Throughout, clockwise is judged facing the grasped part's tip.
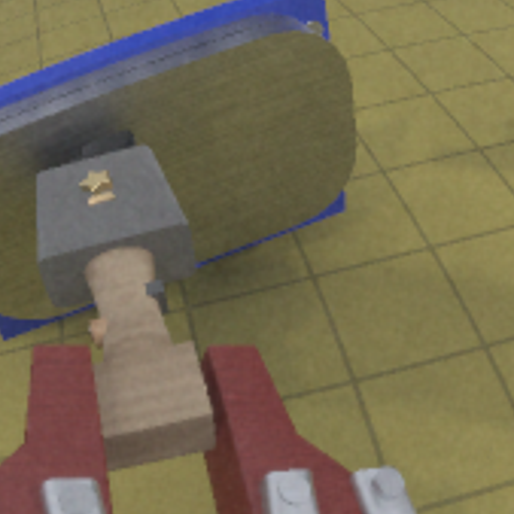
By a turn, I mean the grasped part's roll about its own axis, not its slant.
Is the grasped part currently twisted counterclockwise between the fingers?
No
